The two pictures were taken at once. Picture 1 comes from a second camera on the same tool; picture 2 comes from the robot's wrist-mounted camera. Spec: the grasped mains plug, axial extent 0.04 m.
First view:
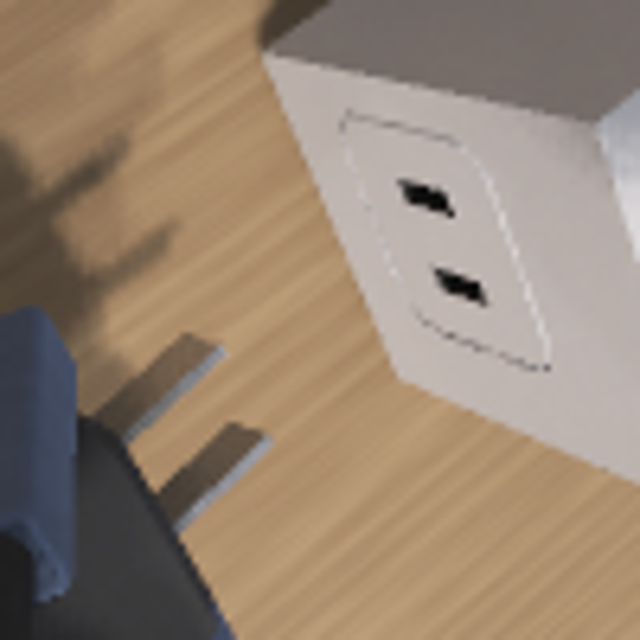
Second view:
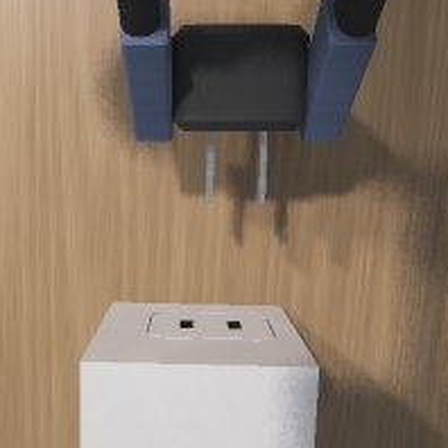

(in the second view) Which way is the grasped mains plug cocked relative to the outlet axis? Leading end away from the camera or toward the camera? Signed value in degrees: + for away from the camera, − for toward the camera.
6
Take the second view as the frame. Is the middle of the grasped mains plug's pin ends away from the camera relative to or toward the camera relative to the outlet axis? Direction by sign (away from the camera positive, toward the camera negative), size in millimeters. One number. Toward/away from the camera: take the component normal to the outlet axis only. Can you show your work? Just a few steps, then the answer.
The second view: leading end at x=234, y=202, outlet at x=210, y=324
The first view: leading end at x=231, y=387, outlet at x=443, y=242
Let g be the gap along the axis, d the offset away from the second view's camera, and s the offset to the right in the second view
s ≈ 5.2 mm
In the second view it looks 30.6 mm out along the axis: 0.96 g + 0.27 d = 30.6
In the first view it looks -1.8 mm across the axis (down is positive): -0.62 d - 0.78 s = -1.8
Solving: g = 32.9 mm, d = -3.6 mm
Answer: -3.6
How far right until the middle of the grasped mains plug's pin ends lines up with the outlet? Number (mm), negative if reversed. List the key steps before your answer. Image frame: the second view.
Leading end at x=234, y=202, outlet at x=210, y=324
Gap along the axis ≈ 32.8 mm
Pushed straight in, it lands at x=230, y=329
Its miss has a component of 20.0 px right
Scale that way ≈ 3.82 px/mm
Offset = 20.0 / 3.82 = 5.2 mm
Answer: -5.2
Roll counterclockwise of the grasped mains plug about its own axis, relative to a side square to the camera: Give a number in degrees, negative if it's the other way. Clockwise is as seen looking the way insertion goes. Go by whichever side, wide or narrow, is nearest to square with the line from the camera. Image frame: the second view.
4
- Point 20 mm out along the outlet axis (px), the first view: x=314, y=343
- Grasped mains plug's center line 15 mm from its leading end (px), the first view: x=132, y=479
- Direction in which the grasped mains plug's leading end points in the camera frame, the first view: [0.70, -0.63, 0.33]
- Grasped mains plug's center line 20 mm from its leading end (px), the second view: x=236, y=119
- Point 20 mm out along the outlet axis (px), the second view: x=212, y=250
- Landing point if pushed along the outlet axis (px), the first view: x=452, y=214
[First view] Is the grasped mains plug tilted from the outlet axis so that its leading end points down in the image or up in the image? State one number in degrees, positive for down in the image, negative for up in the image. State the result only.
-4
